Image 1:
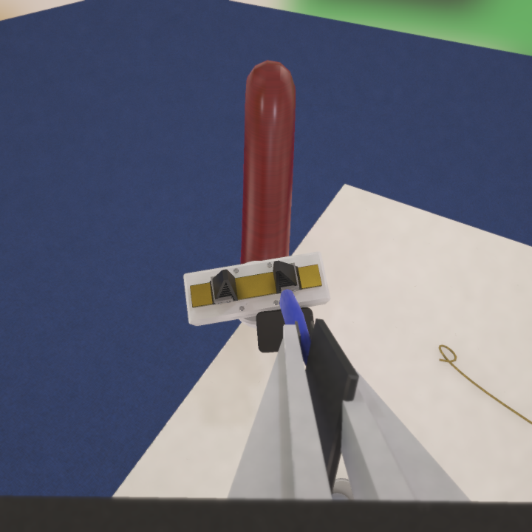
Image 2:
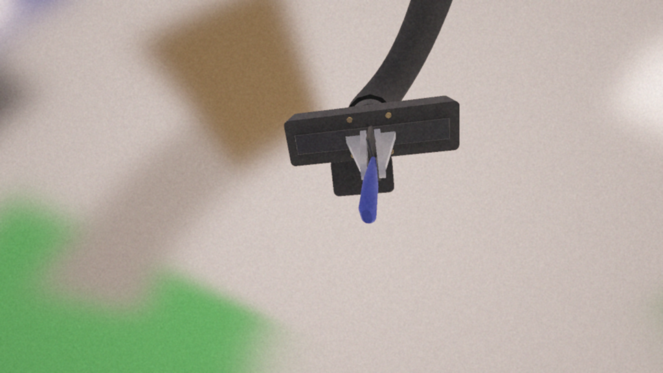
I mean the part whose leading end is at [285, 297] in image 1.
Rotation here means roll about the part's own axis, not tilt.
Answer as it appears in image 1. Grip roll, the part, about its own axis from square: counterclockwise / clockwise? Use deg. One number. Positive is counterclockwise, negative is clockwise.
-10

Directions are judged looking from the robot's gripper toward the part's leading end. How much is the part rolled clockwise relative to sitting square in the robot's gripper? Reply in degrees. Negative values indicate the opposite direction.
10

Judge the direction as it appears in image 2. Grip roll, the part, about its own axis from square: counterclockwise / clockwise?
Counterclockwise

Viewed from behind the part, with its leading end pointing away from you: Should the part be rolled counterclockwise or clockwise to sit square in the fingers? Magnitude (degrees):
10° counterclockwise
